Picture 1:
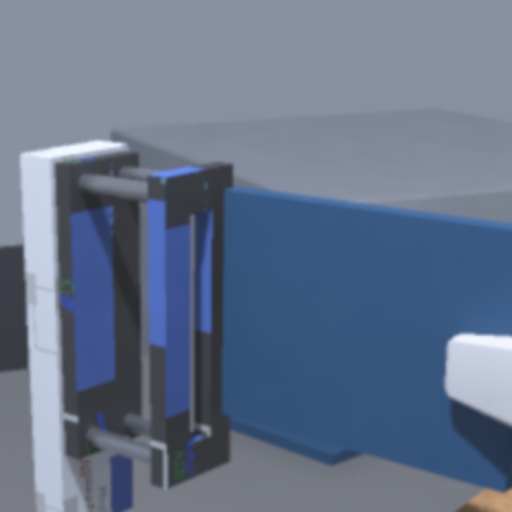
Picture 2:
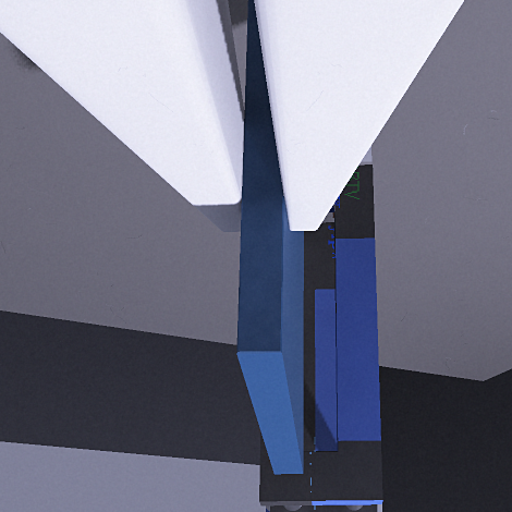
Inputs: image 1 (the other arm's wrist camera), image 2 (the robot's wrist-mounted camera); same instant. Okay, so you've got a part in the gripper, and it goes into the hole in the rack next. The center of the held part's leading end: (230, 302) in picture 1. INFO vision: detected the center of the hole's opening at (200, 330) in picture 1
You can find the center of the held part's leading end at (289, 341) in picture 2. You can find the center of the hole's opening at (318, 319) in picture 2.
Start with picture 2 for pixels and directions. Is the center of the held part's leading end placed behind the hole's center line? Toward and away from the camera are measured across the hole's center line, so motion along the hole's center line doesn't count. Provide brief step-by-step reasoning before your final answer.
Picture 2: leading end at (289, 341), hole at (318, 319)
Picture 1: leading end at (230, 302), hole at (200, 330)
Let g be the gap along the axis, d the offset away from picture 2's camera, and s the offset to the right in picture 2
s ≈ -6.8 mm
In picture 2 it looks -4.3 mm out along the axis: 0.34 g + 0.94 d + 0.04 s = -4.3
In picture 1 it looks 5.8 mm out along the axis: 0.78 g + 0.27 d - 0.56 s = 5.8
Solving: g = 4.6 mm, d = -6.0 mm
=> no
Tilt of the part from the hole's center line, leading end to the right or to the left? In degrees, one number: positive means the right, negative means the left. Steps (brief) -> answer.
Leading end at (289, 341)
50 mm back along its center line: (276, 247)
If it were straight, that would be at (275, 248)
The difference has a component of 0.8 px to the right
At about 5.81 px/mm, that's 0.8 / 5.81 = 0.1 mm
Its rear end leans asin(0.1 / 50) = 0° that way
=> 0
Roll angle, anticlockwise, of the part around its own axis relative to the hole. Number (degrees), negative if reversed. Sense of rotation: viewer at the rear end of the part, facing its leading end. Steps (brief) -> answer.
Across its leading end, its midline runs from (276, 341) to (303, 341)
Matched to the hole, that would run from (276, 341) to (303, 341)
So it's rolled about 0°
=> 0
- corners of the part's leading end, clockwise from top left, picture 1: (224, 189), (239, 186), (235, 407), (221, 413)
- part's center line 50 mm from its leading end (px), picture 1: (400, 338)
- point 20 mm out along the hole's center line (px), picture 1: (263, 344)
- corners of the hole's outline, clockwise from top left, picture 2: (301, 202), (334, 202), (337, 450), (301, 451)
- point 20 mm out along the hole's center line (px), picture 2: (316, 287)
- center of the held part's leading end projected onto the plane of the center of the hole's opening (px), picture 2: (290, 348)
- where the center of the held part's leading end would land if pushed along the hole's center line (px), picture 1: (216, 299)
